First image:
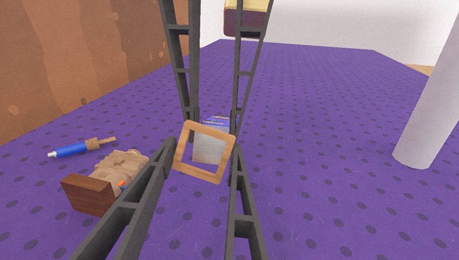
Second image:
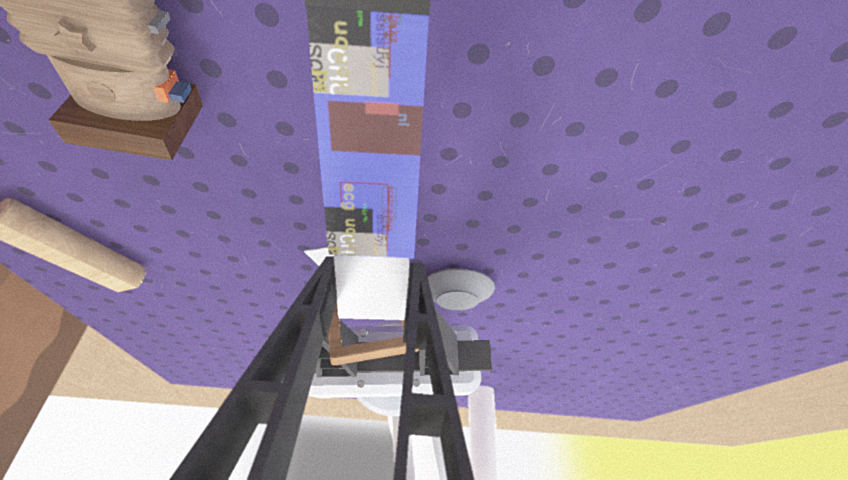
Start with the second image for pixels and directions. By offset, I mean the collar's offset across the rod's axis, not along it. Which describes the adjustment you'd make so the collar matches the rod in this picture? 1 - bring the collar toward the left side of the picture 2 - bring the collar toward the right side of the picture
2
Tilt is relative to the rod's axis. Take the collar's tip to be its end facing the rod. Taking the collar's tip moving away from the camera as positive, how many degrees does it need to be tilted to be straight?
2°
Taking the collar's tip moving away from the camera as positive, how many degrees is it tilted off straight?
-2°
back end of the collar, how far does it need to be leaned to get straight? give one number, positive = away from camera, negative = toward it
-2°
